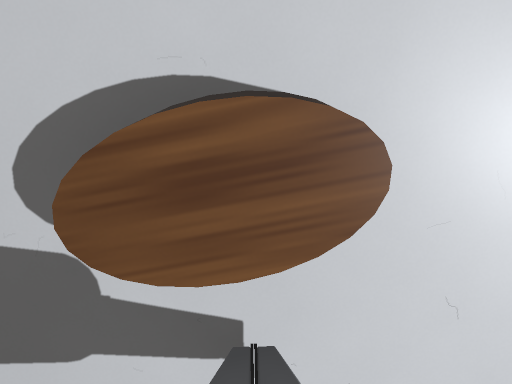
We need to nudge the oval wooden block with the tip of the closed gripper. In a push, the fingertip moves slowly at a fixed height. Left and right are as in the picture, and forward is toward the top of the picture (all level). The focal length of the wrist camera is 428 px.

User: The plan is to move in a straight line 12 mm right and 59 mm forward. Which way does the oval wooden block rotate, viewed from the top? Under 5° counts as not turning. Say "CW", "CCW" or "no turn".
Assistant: CCW

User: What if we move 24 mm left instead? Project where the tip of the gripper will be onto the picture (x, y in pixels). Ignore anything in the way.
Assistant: (165, 364)
